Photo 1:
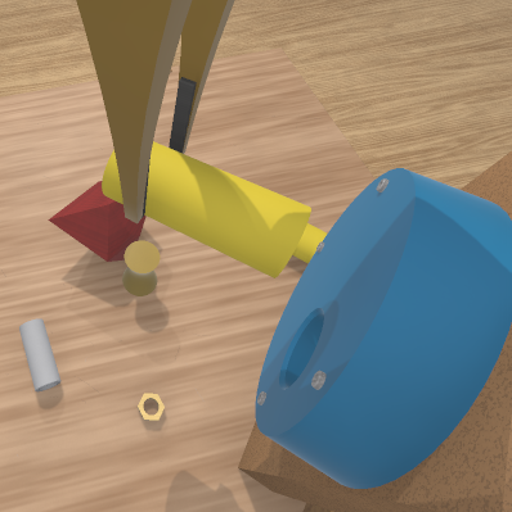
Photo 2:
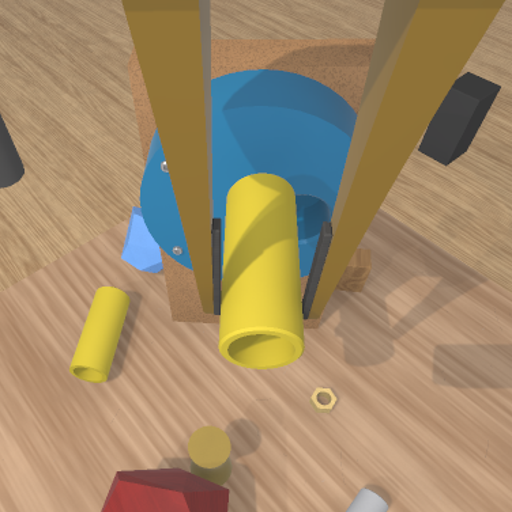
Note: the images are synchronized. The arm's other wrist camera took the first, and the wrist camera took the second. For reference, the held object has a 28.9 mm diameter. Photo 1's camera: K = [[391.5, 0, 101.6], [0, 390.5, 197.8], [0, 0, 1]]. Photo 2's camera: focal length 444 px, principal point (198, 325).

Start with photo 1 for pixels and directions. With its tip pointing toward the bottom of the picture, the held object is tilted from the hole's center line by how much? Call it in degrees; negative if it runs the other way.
-1.2
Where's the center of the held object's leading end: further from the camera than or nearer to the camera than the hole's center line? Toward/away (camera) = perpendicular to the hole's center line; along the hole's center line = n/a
nearer
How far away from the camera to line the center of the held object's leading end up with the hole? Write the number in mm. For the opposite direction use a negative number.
20
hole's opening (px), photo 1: (300, 347)
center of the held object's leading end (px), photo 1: (291, 242)
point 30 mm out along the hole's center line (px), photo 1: (229, 307)
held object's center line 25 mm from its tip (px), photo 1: (226, 213)
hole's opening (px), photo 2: (298, 221)
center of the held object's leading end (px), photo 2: (260, 201)
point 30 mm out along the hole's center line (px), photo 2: (299, 266)
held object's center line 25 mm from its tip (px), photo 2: (260, 245)
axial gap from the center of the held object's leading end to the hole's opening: 23 mm
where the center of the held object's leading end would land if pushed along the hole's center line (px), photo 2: (261, 165)
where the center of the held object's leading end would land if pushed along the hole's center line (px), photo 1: (357, 273)
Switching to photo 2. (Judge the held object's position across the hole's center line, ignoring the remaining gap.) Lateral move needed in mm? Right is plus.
17 mm
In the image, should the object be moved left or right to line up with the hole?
Right
